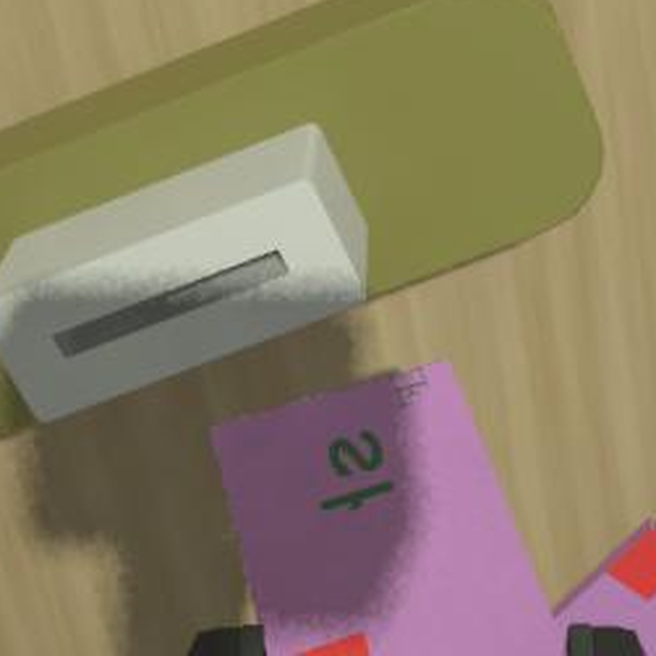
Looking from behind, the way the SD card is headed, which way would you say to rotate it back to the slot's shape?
Counterclockwise.

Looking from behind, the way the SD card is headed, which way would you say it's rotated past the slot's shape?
Clockwise.

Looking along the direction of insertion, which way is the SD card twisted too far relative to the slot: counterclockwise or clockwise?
clockwise

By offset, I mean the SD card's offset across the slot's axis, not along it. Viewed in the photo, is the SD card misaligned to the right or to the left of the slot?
Right

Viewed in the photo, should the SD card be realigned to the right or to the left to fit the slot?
Left

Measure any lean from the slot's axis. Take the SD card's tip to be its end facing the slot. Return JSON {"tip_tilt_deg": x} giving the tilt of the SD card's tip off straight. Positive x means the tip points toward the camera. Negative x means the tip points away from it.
{"tip_tilt_deg": 23}

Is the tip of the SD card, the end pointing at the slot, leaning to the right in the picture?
No

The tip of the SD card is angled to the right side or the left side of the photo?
It is angled to the left side.

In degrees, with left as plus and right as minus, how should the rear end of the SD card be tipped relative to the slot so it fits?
+23°

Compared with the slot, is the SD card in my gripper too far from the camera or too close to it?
It's too far from the camera.

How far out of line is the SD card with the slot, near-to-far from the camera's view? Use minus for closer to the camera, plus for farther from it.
+3.9 mm
